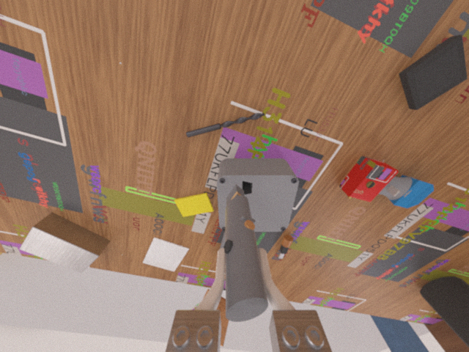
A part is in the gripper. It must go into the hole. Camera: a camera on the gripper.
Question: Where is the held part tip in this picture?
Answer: [235, 191]

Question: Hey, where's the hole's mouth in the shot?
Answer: [247, 188]

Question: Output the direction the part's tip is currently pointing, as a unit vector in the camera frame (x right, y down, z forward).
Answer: [-0.04, -0.51, 0.86]

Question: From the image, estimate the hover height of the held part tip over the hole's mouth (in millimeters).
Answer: 10.0

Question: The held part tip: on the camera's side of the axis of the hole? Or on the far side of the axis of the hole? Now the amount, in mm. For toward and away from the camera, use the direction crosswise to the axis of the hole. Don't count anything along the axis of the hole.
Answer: 4.9 mm to the camera's side

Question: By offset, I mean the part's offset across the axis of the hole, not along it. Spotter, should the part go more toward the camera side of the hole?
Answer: No

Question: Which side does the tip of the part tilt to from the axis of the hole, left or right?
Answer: left

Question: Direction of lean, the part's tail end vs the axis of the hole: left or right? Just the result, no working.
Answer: right

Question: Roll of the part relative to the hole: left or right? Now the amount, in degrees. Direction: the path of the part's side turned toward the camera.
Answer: 30° right

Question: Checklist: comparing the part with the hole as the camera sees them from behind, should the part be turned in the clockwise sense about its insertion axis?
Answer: No

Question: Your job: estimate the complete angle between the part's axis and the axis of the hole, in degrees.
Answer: 3
